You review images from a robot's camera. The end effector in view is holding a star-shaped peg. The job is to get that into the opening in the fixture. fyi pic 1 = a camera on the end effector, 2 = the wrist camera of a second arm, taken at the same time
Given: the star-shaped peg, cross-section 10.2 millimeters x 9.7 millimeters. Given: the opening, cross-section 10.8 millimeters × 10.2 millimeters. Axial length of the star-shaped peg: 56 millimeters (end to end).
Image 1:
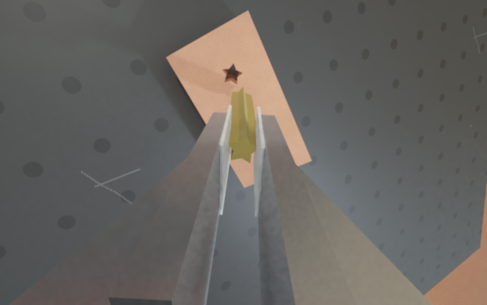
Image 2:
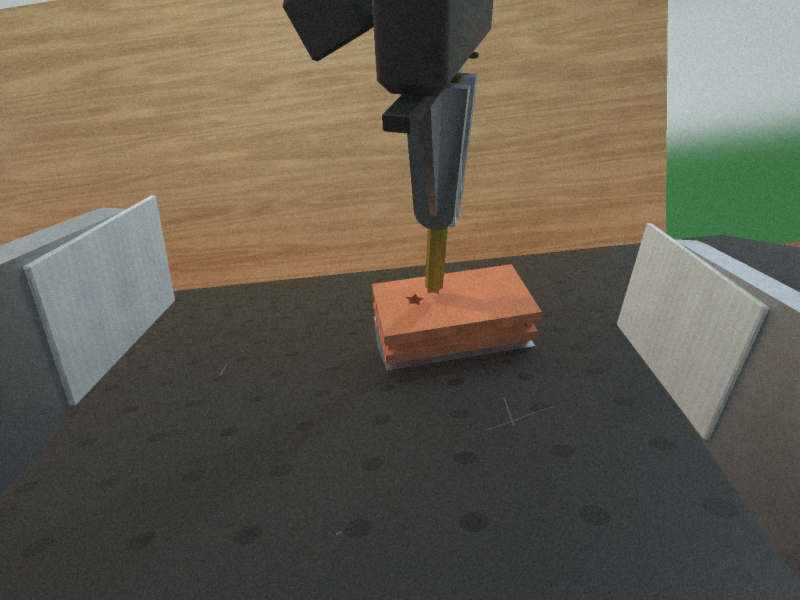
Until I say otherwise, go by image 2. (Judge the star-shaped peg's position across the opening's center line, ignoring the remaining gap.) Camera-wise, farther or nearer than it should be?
Farther
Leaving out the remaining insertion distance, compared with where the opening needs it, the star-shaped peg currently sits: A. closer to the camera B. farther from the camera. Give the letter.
B
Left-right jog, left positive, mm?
11 mm
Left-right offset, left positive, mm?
-11 mm
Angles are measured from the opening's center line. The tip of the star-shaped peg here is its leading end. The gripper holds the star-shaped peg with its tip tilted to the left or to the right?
The tip is tilted to the left.
